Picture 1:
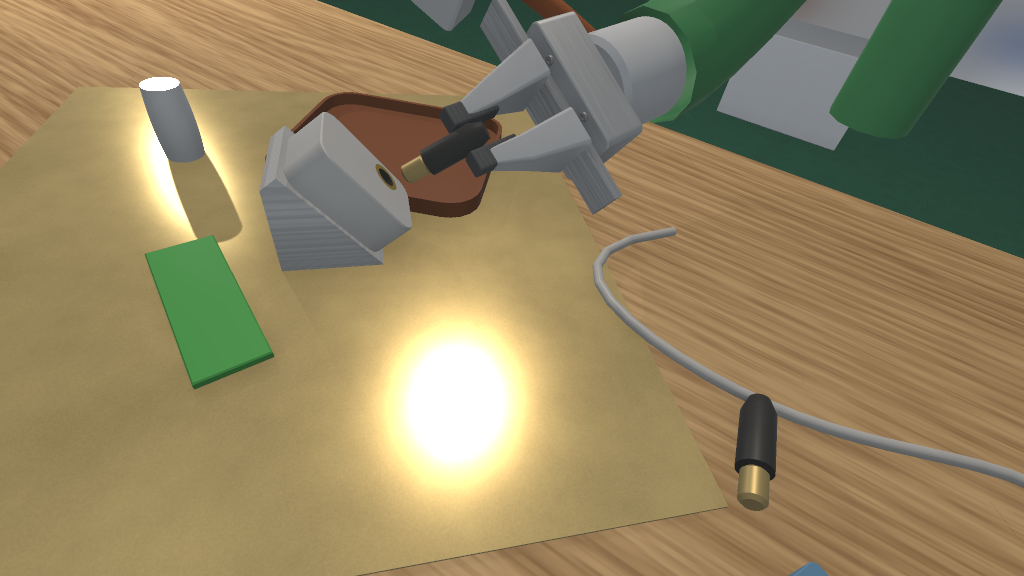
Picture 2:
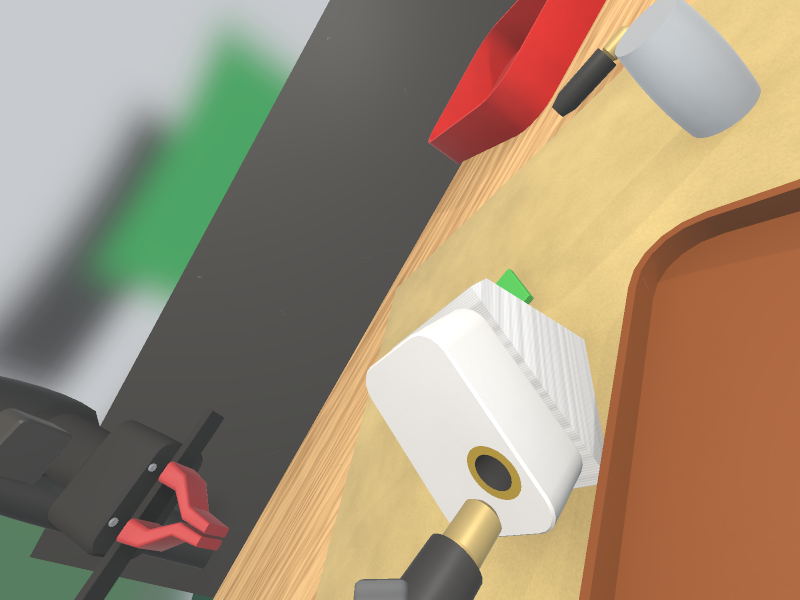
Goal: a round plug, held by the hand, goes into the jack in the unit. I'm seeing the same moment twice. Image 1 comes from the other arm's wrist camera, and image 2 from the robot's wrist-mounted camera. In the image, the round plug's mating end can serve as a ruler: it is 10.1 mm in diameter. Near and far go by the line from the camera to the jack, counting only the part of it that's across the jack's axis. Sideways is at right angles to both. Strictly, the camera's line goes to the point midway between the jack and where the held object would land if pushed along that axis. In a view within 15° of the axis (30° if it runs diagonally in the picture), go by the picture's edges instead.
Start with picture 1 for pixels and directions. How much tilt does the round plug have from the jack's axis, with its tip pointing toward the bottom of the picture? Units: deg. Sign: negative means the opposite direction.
-5
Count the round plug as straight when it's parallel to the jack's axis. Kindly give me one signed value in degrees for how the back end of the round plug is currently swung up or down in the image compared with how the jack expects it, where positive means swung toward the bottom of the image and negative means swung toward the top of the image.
+5°
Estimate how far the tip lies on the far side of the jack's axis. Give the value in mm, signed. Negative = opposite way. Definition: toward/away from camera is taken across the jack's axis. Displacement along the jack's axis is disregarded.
1
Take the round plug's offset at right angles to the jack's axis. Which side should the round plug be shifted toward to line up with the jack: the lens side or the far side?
the lens side
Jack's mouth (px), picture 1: (386, 177)
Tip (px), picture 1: (404, 175)
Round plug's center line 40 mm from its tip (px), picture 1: (472, 137)
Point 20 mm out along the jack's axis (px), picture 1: (417, 154)
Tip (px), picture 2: (485, 511)
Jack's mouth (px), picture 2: (492, 472)
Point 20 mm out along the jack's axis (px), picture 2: (450, 528)
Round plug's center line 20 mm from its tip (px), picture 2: (439, 584)
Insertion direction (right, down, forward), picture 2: [0.65, -0.30, 0.70]
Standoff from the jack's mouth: 8 mm
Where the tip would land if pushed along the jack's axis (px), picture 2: (500, 490)
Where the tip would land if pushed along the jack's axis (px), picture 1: (392, 184)
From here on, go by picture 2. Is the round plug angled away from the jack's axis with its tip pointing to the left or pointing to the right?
Left
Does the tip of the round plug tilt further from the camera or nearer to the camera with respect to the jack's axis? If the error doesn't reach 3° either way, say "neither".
Nearer
